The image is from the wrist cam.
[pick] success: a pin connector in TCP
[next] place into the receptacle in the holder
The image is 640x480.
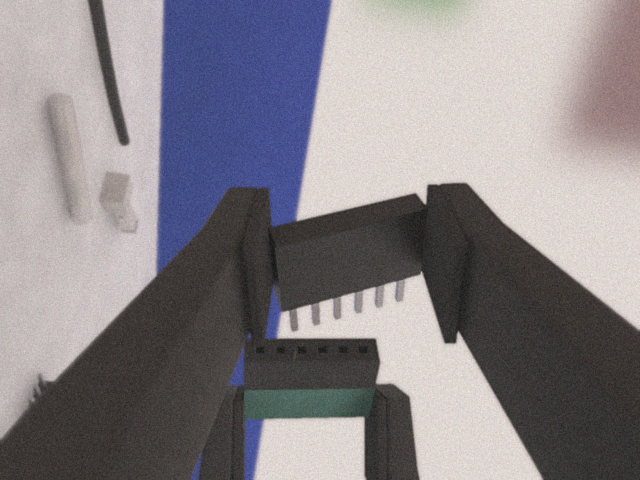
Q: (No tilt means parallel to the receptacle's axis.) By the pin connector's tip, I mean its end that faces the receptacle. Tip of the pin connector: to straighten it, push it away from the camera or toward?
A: Toward
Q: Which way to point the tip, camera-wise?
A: Toward the camera.
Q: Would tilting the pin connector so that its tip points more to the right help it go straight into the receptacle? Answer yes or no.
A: no
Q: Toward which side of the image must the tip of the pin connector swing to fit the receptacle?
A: Left
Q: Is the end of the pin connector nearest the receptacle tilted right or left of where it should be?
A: right
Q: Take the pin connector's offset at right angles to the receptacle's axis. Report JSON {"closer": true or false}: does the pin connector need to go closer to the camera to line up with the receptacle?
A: {"closer": false}
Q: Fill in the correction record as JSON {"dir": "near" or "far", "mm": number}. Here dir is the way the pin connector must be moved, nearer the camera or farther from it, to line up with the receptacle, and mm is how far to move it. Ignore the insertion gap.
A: {"dir": "far", "mm": 0.6}
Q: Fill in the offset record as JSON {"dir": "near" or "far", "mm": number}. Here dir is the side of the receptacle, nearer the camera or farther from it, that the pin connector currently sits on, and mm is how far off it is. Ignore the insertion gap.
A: {"dir": "near", "mm": 0.6}
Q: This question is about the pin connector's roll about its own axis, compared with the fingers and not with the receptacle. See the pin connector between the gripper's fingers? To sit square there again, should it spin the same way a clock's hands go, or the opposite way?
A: It should spin the same way as a clock's hands, by 19°.
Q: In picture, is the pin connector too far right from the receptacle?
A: Yes
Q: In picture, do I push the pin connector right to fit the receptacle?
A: No
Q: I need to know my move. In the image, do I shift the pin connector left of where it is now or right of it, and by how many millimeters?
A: Left of it, 7.4 mm
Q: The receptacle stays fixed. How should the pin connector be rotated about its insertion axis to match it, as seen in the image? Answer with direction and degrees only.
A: clockwise 15 degrees
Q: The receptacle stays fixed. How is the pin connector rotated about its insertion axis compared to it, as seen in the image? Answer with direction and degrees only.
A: counterclockwise 15 degrees
